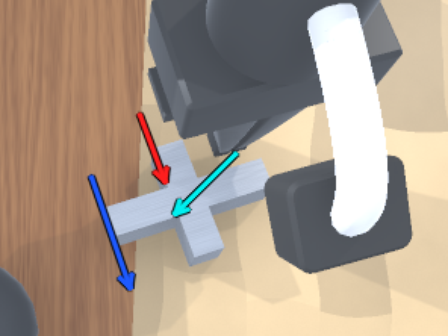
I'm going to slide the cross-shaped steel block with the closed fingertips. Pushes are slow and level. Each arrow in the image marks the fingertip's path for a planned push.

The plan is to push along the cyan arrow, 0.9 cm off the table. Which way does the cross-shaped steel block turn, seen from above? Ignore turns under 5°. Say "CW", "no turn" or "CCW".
no turn
